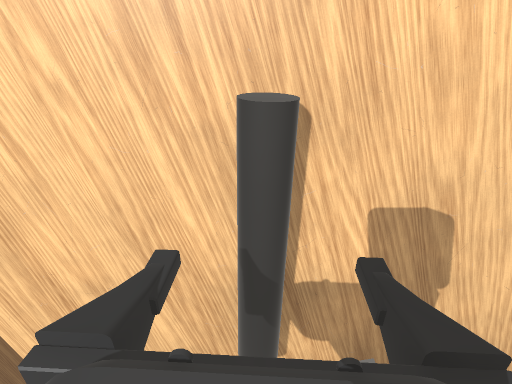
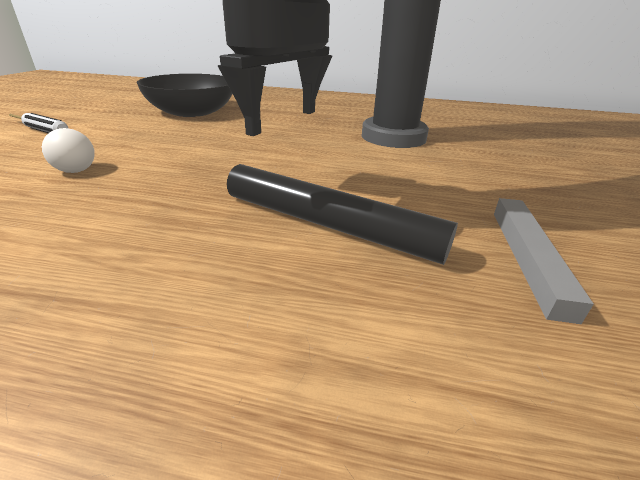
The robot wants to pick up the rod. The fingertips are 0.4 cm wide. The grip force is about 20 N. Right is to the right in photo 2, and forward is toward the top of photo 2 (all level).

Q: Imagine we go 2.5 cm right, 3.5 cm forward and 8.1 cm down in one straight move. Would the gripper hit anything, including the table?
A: Yes
